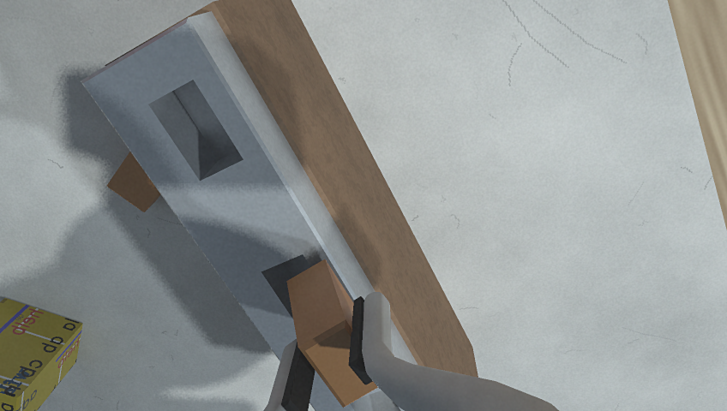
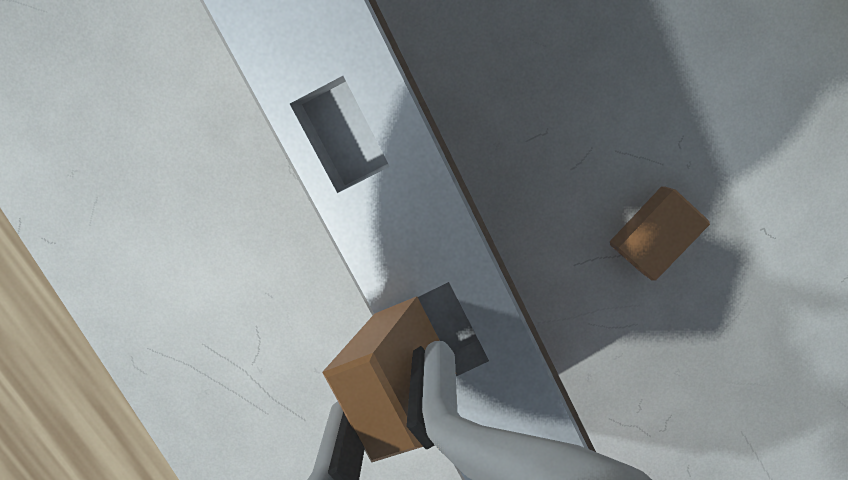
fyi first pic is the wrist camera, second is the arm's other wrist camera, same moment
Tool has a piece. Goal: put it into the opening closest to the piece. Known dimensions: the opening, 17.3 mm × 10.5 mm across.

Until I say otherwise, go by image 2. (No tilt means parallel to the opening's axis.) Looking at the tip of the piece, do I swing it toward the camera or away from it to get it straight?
Away
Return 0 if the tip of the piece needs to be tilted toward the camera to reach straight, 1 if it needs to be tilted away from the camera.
1
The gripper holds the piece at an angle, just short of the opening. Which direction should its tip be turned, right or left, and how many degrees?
Left, 16 degrees
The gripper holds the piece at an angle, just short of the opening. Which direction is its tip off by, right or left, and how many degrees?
Right, 16 degrees
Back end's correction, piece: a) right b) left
a
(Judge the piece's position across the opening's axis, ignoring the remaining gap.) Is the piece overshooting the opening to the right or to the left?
left
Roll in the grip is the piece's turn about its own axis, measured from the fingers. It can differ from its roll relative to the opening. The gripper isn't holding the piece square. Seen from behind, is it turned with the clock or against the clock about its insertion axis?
It's turned with the clock.
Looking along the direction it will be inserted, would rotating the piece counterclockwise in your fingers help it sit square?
Yes
